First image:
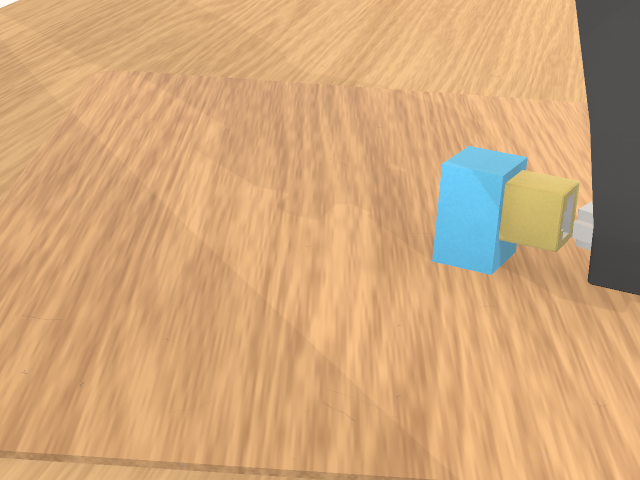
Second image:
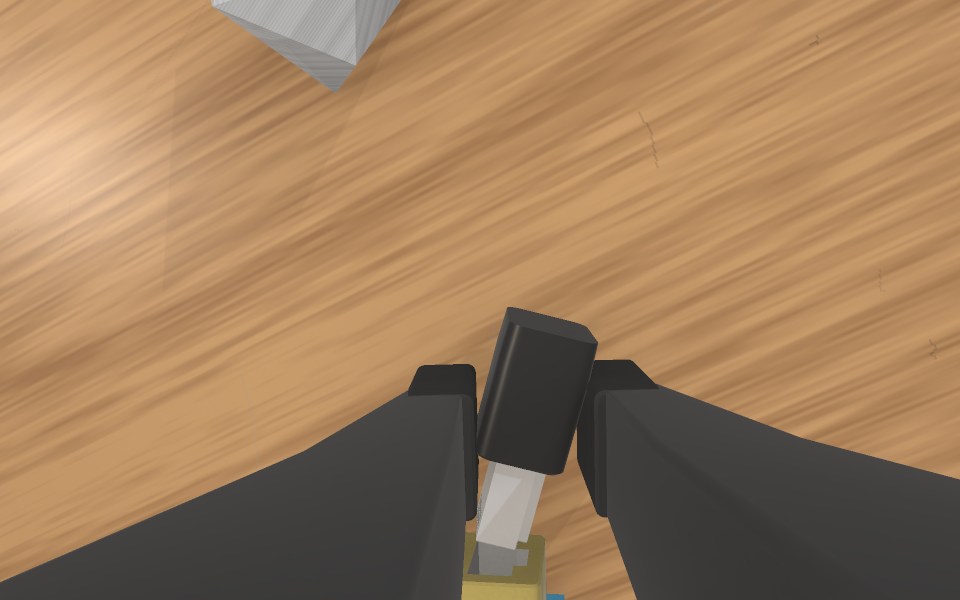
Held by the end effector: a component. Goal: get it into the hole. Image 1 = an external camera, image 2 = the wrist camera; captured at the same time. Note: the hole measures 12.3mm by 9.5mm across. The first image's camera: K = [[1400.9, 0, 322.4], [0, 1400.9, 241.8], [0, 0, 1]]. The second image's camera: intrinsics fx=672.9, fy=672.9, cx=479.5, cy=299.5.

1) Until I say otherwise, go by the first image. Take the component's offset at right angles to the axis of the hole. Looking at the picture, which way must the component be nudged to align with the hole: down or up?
Up
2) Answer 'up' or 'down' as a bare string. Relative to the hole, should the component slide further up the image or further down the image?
up
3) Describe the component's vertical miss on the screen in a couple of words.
Too far down
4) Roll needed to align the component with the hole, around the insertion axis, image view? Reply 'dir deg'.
cw 8
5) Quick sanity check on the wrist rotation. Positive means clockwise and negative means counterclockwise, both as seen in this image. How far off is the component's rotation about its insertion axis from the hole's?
-8°
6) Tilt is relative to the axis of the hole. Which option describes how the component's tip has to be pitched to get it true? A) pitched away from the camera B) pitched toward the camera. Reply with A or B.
B
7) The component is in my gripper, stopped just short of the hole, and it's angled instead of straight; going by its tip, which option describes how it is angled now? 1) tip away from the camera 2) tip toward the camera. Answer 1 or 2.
1
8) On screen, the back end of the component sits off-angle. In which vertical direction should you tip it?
Up
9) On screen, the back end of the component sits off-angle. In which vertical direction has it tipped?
Down
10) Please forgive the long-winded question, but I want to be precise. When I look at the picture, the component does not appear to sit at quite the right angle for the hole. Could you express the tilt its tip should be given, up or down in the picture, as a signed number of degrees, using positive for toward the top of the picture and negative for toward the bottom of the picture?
-5°
